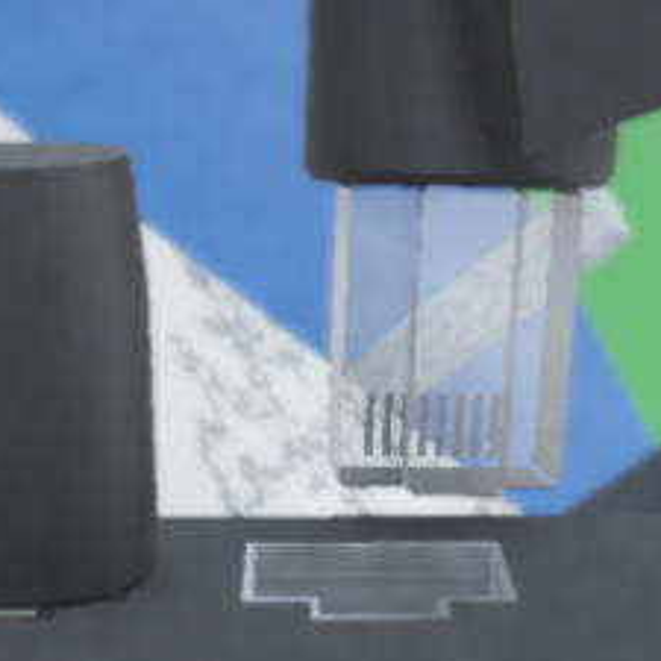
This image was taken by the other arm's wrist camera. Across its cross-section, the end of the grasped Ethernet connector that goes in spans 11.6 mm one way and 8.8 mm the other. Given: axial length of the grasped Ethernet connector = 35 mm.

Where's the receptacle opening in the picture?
(375,571)
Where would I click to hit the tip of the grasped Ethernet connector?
(439,477)
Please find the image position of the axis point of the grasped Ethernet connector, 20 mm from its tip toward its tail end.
(463,80)
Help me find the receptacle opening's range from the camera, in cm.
8.2 cm
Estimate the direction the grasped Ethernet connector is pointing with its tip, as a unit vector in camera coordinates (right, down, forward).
[-0.03, 0.95, 0.32]
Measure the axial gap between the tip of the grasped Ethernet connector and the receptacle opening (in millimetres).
2.4 mm
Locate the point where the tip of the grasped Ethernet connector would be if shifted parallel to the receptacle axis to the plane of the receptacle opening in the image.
(437,519)
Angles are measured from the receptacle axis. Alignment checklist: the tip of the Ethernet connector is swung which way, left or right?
left
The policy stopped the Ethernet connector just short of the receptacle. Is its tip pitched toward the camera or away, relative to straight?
Its tip is pitched toward the camera.
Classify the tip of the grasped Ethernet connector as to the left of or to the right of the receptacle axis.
Right
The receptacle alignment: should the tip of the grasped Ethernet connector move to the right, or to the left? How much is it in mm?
Left, 3.1 mm
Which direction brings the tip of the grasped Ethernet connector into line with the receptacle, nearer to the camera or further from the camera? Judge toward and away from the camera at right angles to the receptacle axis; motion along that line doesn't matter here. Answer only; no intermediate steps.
Nearer
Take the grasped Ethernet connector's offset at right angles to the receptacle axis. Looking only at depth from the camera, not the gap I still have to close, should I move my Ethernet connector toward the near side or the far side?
Toward the near side.
